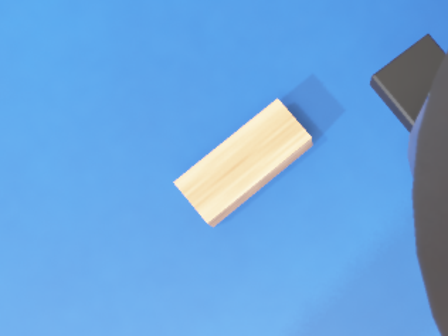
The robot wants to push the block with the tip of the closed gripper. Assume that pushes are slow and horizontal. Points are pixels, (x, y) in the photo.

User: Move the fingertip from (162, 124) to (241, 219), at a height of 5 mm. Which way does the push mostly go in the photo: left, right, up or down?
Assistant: down

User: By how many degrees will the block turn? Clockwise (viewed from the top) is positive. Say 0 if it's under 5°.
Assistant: -59
